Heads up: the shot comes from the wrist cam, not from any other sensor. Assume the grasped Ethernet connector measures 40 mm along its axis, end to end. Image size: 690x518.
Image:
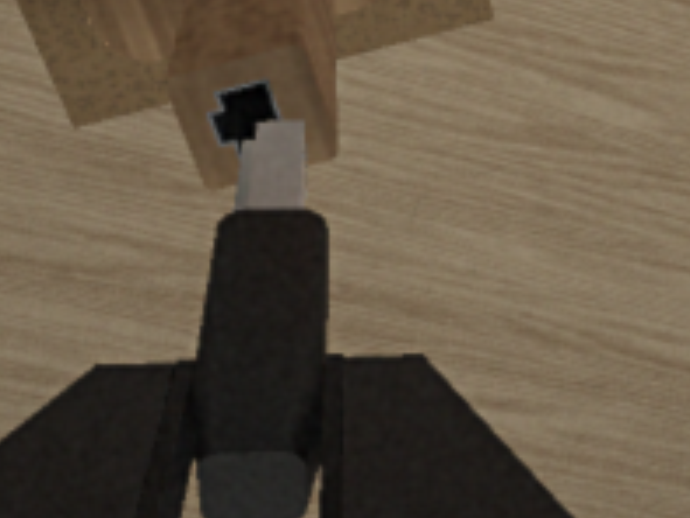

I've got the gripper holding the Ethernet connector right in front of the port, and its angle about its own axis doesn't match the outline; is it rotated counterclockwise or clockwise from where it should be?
It's rotated 14° clockwise from where it should be.

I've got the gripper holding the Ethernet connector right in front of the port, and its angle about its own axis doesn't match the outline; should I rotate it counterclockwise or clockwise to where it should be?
Rotate it 14° counterclockwise.

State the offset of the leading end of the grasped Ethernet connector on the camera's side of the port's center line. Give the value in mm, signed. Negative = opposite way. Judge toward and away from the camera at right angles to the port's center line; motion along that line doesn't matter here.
2.8

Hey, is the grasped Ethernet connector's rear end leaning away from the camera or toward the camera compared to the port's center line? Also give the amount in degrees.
Away, 4°

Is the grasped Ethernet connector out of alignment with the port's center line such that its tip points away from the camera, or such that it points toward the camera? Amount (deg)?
Toward, 4°

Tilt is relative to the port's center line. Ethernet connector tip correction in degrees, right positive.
-2
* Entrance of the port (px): (253, 119)
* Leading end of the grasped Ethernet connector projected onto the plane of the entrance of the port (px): (285, 105)
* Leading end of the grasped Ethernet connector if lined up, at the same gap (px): (248, 165)
